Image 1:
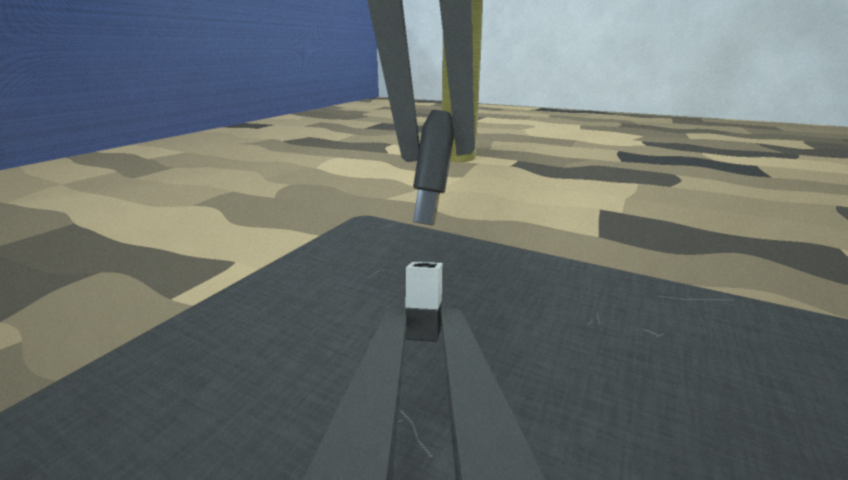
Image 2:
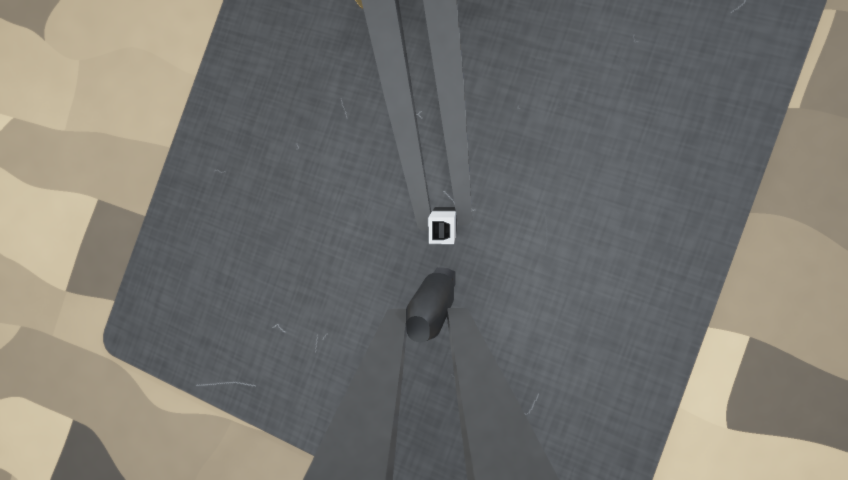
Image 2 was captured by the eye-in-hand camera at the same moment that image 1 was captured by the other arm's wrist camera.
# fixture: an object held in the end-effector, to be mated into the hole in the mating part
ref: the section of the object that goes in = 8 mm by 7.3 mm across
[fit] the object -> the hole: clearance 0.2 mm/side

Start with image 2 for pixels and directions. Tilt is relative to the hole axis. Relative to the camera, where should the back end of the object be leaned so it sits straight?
Toward the camera
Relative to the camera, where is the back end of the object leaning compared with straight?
Away from the camera
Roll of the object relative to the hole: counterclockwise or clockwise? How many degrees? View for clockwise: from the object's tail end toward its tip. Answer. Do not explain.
0.0 degrees
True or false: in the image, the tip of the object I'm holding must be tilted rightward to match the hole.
False
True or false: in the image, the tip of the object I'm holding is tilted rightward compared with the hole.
True
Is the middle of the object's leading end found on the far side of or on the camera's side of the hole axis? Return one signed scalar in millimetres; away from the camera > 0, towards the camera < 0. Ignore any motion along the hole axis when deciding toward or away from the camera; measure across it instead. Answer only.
14.2
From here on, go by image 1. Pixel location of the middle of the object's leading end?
[423, 223]
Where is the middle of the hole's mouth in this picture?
[424, 265]
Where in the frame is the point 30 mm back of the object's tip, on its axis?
[437, 141]
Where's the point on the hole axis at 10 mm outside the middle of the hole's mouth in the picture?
[425, 235]
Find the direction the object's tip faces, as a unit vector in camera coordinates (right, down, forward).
[-0.16, 0.98, 0.07]
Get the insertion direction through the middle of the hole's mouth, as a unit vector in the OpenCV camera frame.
[-0.01, 0.99, 0.12]
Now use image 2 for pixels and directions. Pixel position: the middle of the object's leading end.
[446, 277]
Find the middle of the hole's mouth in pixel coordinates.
[441, 230]
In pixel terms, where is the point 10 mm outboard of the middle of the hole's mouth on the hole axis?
[439, 236]
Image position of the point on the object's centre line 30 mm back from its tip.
[426, 313]
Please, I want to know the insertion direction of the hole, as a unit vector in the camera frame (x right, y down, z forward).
[0.13, -0.26, 0.96]
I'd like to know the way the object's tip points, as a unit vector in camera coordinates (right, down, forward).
[0.27, -0.32, 0.91]
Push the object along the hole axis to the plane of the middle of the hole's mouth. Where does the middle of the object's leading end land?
[448, 266]
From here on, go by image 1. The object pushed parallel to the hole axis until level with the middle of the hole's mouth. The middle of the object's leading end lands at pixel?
[423, 257]
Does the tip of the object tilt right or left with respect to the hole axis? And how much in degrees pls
Left, 8.4 degrees
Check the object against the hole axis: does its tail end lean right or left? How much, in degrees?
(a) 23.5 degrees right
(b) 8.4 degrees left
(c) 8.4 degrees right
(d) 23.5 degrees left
c
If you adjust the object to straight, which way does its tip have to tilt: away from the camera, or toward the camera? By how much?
Away from the camera, 2.4 degrees
